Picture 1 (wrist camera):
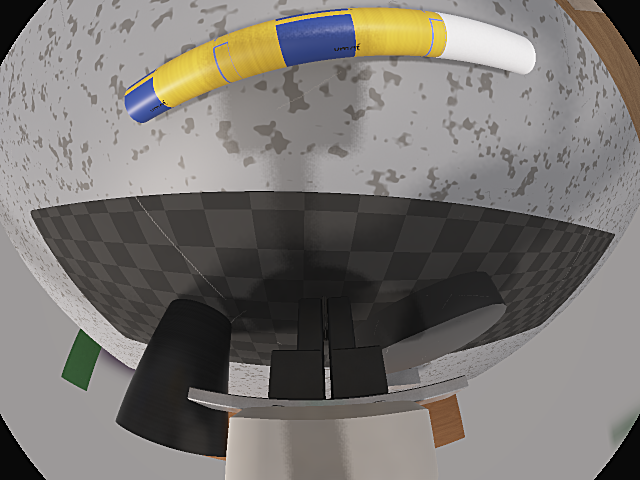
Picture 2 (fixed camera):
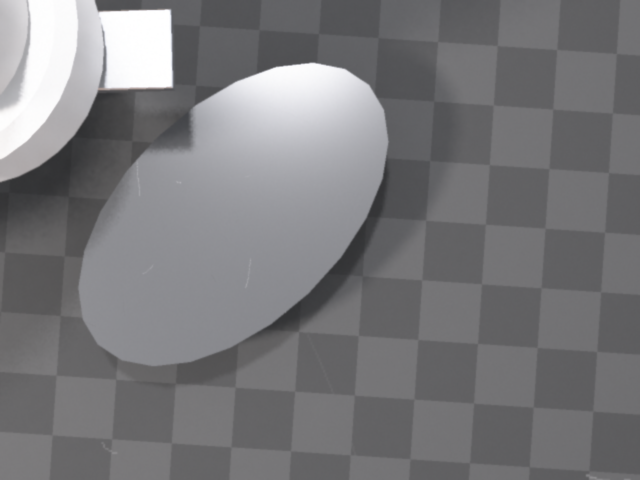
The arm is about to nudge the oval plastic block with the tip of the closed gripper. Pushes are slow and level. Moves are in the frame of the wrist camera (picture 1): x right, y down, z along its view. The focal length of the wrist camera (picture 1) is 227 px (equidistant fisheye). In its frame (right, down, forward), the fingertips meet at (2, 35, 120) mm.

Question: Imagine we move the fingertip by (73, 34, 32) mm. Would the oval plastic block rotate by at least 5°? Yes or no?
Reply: No

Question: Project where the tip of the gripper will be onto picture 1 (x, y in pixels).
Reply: (419, 330)

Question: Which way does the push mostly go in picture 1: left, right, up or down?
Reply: right

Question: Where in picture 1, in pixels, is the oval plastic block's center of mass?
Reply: (421, 333)

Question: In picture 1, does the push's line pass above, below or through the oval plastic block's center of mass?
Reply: Through it
